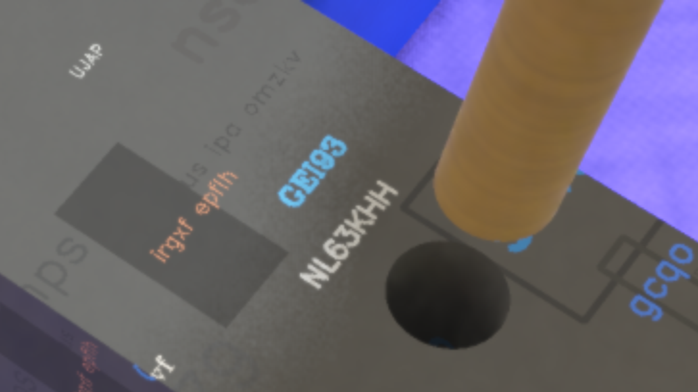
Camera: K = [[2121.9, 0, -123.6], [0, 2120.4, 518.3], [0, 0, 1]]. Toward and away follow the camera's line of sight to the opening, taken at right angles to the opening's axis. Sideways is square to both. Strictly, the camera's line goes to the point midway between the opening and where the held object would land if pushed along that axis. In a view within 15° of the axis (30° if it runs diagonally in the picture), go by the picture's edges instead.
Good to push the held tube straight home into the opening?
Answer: Yes. It's lined up and straight, so push it straight in.
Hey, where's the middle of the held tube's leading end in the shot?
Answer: [496, 187]
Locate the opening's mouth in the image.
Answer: [447, 294]
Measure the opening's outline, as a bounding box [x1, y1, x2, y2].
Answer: [385, 240, 510, 349]
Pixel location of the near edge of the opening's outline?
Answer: [425, 343]
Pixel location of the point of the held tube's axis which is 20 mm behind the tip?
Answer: [567, 33]
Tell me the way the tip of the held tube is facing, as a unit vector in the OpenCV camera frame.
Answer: [0.02, 0.39, 0.92]
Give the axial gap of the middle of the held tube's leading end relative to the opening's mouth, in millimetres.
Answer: 17.7 mm
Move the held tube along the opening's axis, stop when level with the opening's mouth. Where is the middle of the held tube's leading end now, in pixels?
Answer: [446, 298]
